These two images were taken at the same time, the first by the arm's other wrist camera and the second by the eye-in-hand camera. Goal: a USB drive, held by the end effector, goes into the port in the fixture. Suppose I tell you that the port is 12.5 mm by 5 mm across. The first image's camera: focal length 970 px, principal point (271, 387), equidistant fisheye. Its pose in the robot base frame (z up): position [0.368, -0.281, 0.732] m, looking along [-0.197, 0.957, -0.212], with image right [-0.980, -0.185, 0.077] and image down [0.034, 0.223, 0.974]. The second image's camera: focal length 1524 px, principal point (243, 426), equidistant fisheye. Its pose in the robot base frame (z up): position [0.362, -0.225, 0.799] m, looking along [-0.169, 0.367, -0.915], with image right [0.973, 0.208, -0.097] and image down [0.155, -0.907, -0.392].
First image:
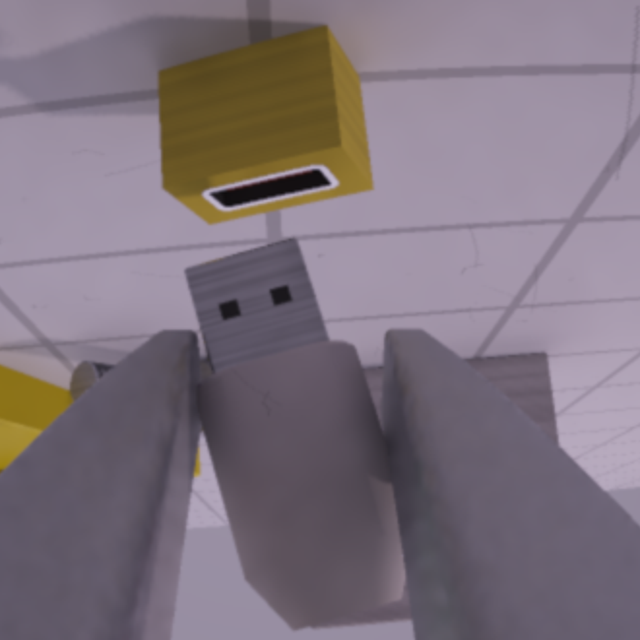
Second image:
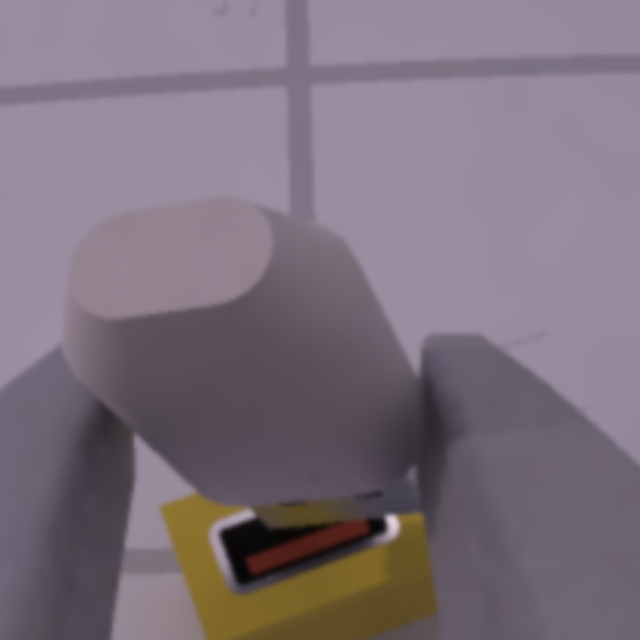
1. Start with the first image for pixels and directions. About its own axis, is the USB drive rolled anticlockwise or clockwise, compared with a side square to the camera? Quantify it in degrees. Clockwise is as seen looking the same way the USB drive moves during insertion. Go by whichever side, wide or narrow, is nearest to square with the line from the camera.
3° clockwise
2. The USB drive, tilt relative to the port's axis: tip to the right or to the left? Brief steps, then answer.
Tip at (241, 259)
30 mm back along its center line: (325, 540)
If it were straight, that would be at (263, 552)
The difference has a component of 62.9 px to the right
At about 10.34 px/mm, that's 62.9 / 10.34 = 6.1 mm
Its tail end leans asin(6.1 / 30) = 12° that way, so its tip points to the left
=> Left
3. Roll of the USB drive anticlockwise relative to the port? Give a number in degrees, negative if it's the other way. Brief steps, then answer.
Across its tip, its midline runs from (185, 275) to (296, 244)
Matched to the port, that would run from (190, 281) to (293, 237)
So it's rolled about 20° clockwise
=> -20
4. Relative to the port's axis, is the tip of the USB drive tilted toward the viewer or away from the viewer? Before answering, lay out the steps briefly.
If it were straight, the USB drive would be seen about 70° from end-on
It's seen about 68° from end-on
Its tail end leans 70 - 68 = 2° toward the viewer, so its tip points away from the viewer
=> Away
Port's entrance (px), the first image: (270, 188)
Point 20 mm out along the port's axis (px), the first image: (285, 371)
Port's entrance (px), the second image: (303, 531)
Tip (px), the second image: (347, 491)
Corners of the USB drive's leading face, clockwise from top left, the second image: (266, 470), (428, 453), (431, 513), (267, 529)
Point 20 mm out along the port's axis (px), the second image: (284, 428)
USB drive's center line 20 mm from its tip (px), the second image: (268, 388)
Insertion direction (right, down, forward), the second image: [0.10, 0.39, 0.91]
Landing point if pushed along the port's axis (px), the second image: (350, 527)
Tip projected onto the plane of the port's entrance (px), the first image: (236, 191)
